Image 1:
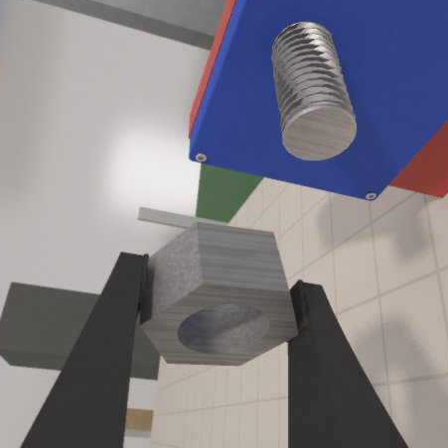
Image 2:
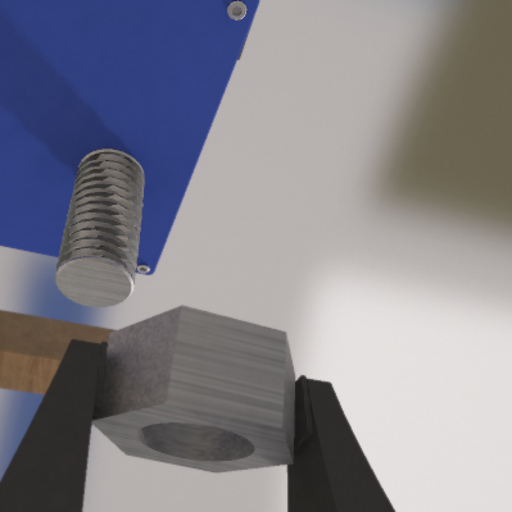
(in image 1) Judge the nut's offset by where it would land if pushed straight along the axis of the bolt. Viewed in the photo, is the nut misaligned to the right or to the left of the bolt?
Left
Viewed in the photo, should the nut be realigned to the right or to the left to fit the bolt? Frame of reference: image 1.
Right
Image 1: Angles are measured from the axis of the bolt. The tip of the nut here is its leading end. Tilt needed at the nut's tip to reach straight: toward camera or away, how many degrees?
Toward, 5°
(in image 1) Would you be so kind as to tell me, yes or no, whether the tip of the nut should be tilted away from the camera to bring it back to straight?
No
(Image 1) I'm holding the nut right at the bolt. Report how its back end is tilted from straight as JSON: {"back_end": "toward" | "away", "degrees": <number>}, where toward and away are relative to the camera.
{"back_end": "toward", "degrees": 5}
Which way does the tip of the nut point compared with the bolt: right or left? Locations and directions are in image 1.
Left
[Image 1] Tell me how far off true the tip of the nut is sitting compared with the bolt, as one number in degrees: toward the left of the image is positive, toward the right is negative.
7°
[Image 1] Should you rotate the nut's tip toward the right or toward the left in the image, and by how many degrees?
Toward the right, 7°
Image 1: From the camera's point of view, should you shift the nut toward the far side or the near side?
The near side
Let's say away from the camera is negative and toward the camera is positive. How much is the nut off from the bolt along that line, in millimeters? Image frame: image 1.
-15.6 mm
